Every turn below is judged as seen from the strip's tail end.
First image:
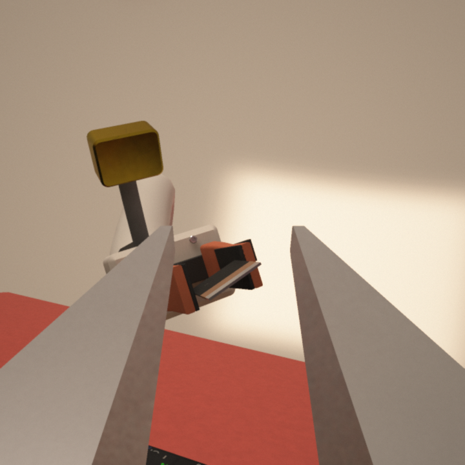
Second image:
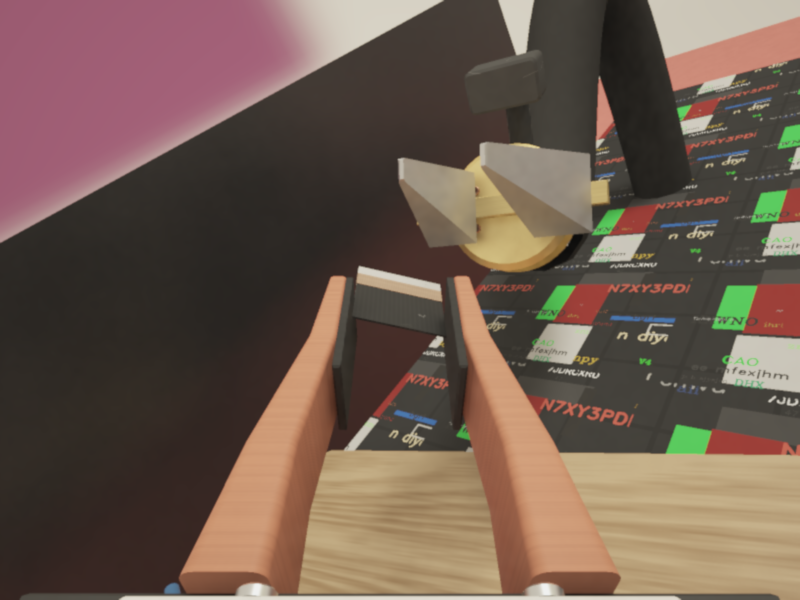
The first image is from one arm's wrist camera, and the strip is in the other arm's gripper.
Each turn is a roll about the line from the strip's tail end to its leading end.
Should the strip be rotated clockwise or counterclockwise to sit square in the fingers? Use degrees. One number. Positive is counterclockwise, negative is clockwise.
+15
